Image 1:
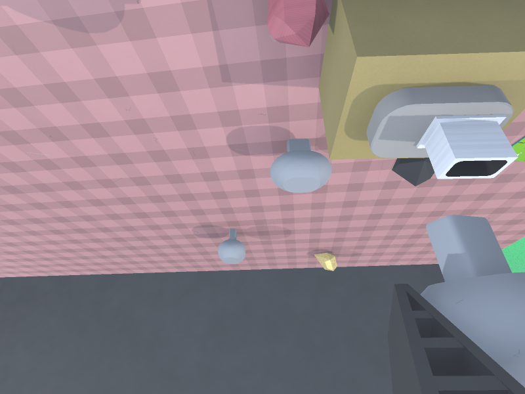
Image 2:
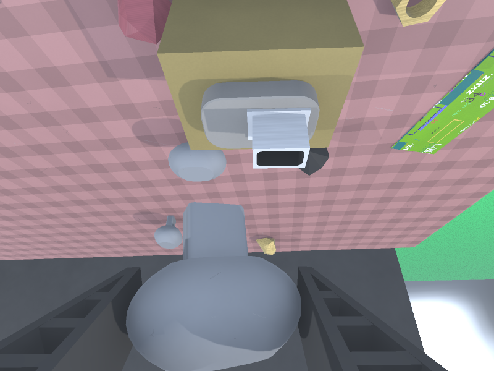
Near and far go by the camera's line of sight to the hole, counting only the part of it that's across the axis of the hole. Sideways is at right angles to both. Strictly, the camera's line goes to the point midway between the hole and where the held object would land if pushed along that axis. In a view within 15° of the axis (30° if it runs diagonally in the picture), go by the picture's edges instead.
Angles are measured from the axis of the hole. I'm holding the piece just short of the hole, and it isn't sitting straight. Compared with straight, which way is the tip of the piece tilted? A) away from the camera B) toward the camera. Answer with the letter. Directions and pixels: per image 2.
B
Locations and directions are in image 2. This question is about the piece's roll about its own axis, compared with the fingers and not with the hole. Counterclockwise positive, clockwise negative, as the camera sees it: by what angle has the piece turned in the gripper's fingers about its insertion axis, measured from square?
-23°
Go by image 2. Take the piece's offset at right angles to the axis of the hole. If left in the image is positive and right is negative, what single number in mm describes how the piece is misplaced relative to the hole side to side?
+22 mm
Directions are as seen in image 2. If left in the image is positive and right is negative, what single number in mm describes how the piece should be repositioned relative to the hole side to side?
-22 mm
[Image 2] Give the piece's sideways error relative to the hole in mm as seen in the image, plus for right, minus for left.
-22 mm
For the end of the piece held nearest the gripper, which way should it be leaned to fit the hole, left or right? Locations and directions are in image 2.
left
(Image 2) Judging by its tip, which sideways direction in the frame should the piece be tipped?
Right
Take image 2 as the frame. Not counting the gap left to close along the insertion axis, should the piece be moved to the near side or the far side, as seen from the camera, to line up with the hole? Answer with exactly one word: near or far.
far
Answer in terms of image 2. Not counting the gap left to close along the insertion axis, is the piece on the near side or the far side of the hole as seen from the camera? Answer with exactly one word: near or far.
near
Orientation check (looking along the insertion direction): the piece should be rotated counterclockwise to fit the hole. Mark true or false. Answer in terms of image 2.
True
